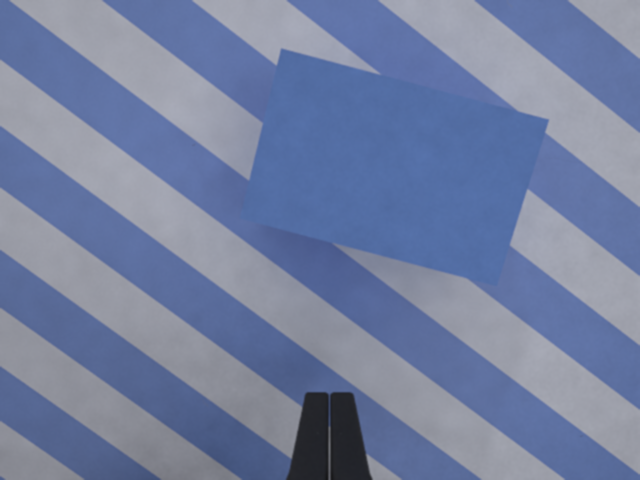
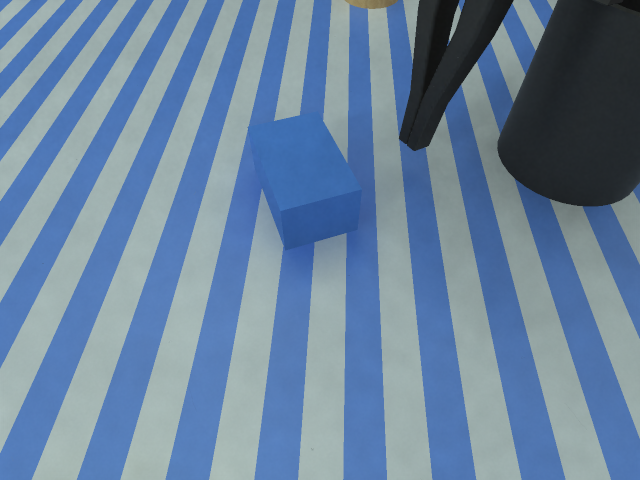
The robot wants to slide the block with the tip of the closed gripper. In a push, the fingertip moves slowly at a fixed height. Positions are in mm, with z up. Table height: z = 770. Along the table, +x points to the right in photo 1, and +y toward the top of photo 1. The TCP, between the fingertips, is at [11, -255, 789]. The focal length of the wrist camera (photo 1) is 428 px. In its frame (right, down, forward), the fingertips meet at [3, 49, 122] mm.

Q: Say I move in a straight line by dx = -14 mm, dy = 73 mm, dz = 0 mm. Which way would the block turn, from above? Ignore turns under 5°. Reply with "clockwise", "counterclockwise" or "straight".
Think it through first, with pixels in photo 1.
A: The push goes from [329, 411] to [278, 150].
In photo 1, it goes mostly up.
The center of mass is at [383, 173].
The push's line passes left of the center of mass.
Pushing up, left of the center of mass, turns it clockwise.
Answer: clockwise

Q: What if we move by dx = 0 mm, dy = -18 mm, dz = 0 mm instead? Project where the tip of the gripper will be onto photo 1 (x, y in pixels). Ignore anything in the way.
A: [329, 470]
